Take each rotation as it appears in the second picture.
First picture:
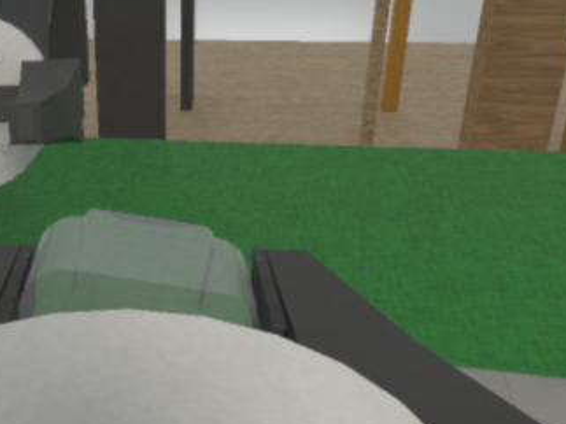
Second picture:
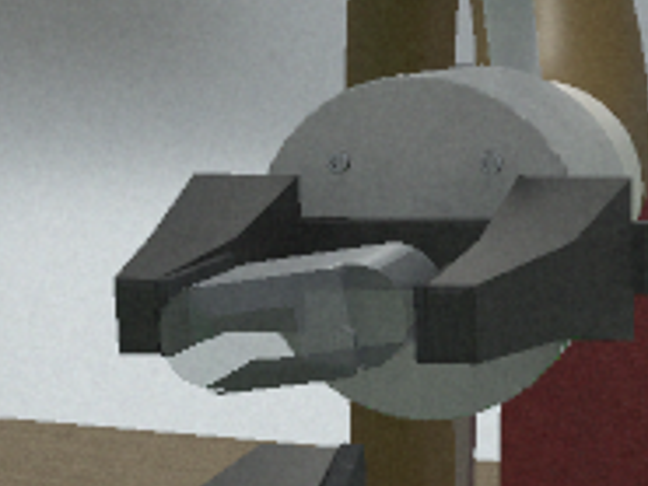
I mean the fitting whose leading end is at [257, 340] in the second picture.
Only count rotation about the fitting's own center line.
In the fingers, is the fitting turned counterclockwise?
Yes

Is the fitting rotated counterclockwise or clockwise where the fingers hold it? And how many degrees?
8.8° counterclockwise
